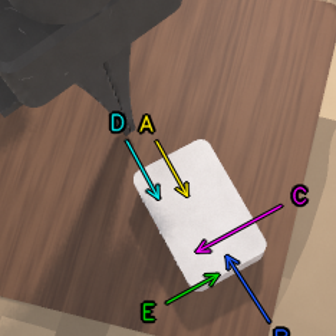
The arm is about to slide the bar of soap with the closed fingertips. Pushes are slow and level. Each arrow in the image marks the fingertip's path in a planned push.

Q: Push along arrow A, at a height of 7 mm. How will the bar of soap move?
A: It slides along with almost no turn.

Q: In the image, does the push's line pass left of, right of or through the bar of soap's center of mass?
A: Through it

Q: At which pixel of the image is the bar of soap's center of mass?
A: (199, 216)

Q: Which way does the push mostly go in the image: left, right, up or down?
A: down

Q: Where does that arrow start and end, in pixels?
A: From (156, 141) to (187, 195)
